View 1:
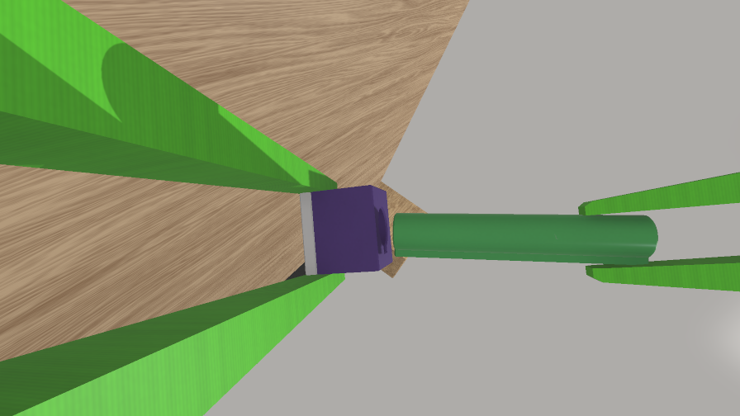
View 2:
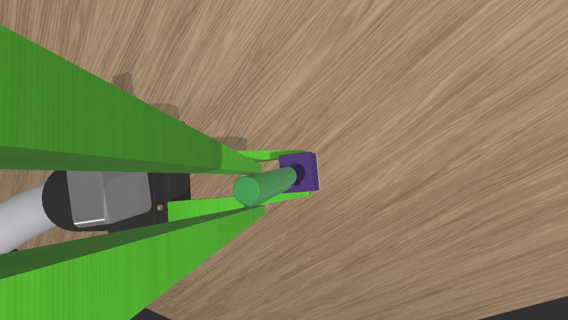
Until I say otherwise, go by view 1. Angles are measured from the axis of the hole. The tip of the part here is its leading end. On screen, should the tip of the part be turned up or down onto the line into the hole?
down
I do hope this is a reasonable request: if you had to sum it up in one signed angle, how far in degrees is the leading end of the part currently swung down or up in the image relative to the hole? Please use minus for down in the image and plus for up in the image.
+6°
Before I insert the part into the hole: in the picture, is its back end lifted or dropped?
Dropped
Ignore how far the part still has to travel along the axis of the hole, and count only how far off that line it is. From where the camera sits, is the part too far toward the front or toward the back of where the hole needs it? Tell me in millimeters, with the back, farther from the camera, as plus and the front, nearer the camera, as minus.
-4.0 mm
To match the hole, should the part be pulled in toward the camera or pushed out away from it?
Pushed out
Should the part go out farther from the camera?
Yes
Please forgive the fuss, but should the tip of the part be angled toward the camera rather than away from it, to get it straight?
No
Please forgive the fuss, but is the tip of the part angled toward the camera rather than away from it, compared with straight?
Yes
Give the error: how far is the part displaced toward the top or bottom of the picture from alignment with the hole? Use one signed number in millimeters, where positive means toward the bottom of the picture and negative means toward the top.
+1.8 mm
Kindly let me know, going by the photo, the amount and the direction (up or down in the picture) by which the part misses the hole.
Down, 1.8 mm
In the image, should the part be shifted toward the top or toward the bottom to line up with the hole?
Toward the top
